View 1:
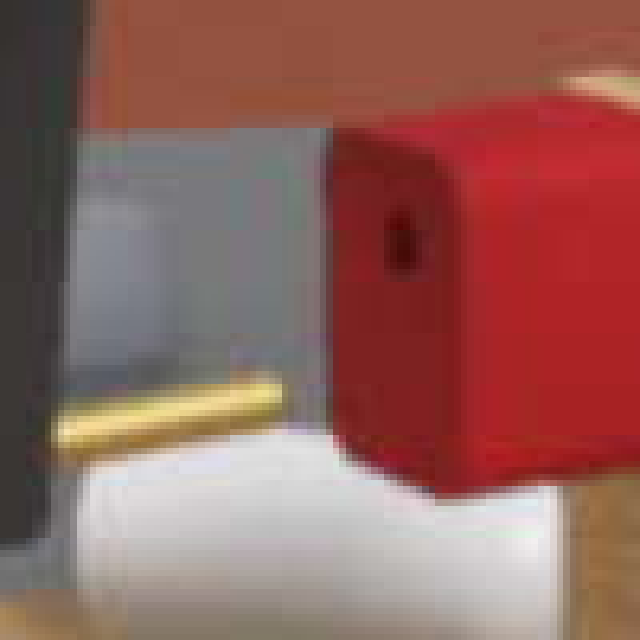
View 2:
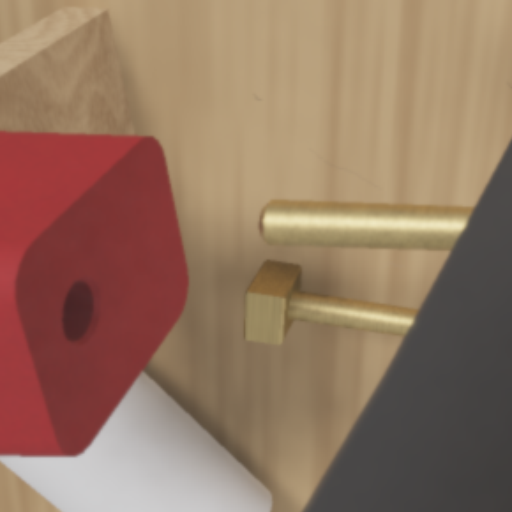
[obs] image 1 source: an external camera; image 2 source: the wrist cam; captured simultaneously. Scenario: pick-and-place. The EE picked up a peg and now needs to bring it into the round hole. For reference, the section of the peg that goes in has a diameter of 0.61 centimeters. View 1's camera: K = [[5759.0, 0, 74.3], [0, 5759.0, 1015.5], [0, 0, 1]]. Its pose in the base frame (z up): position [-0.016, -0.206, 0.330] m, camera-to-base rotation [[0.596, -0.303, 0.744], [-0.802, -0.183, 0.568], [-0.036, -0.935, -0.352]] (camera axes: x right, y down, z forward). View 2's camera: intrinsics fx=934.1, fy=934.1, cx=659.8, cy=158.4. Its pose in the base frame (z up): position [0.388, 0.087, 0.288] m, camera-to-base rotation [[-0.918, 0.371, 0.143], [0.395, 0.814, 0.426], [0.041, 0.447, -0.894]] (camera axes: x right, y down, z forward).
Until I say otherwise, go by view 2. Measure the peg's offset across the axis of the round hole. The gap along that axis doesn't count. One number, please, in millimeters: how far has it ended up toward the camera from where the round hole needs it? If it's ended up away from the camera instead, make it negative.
-7.9 mm
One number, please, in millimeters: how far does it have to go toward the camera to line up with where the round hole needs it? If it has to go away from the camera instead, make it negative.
+7.9 mm
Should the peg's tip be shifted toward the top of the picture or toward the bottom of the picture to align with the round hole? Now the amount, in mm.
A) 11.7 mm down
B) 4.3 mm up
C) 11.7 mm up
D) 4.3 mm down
A
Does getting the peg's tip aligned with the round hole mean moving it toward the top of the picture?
no
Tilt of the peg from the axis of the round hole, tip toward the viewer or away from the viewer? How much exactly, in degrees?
2 degrees toward
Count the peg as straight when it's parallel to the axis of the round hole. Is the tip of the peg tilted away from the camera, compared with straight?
No
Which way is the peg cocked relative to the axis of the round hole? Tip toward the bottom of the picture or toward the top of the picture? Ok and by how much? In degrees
0 degrees
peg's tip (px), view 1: [276, 399]
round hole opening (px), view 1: [399, 242]
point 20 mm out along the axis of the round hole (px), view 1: [230, 268]
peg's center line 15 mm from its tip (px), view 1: [146, 424]
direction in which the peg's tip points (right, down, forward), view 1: [0.90, -0.21, 0.38]
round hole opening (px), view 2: [82, 311]
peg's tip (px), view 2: [264, 222]
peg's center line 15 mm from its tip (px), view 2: [380, 225]
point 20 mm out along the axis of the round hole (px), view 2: [252, 314]
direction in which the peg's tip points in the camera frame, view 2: [-0.99, -0.04, -0.10]
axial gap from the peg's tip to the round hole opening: 17.8 mm
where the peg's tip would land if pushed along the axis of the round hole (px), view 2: [124, 218]
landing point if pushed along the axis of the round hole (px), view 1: [427, 374]
